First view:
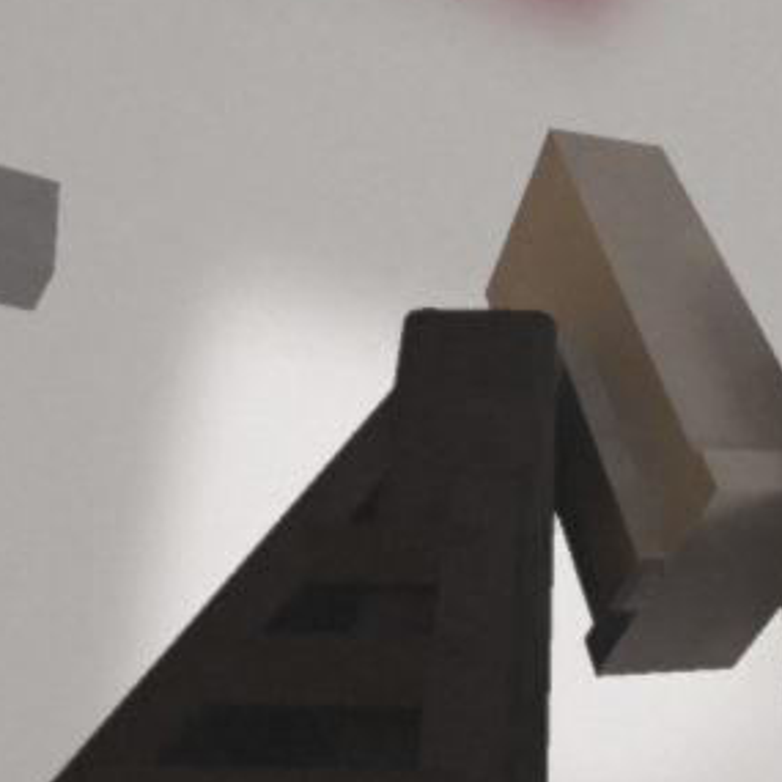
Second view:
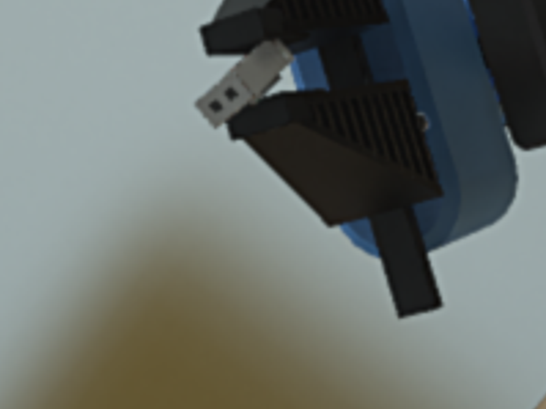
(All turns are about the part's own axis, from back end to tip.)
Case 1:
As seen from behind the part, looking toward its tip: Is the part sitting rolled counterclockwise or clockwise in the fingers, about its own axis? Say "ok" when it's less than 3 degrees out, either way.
clockwise

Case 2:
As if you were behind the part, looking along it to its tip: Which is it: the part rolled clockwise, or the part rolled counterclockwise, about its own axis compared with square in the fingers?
clockwise

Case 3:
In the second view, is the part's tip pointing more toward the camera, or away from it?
toward

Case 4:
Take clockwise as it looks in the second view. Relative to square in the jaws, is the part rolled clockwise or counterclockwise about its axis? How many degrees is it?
19.9 degrees counterclockwise

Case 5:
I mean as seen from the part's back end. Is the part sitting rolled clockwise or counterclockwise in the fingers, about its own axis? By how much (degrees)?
19.9 degrees clockwise
